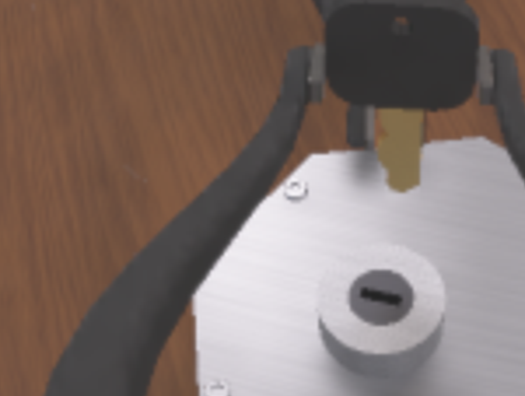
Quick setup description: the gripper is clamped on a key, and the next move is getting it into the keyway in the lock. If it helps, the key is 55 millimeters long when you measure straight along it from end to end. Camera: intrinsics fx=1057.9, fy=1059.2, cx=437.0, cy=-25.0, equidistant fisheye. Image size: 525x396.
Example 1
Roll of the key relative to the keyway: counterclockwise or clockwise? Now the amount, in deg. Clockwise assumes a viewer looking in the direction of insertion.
Counterclockwise, 10°
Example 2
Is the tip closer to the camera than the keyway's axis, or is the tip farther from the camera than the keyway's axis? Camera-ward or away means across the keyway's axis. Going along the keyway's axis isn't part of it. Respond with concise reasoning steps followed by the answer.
Tip at (398, 187), keyway at (381, 297)
Gap along the axis ≈ 25.9 mm
Pushed straight in, it lands at (396, 253)
Its miss has a component of 43.9 px farther from the camera
Scale that way ≈ 3.72 px/mm
Offset = 43.9 / 3.72 = 11.8 mm
=> Farther
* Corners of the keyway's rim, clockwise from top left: (362, 287), (403, 296), (400, 307), (358, 297)
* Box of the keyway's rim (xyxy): [358, 287, 403, 307]
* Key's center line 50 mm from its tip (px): (402, 19)
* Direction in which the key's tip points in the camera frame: [-0.04, 0.74, 0.67]
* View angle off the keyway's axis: 30°
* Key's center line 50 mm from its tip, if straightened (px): (402, 19)
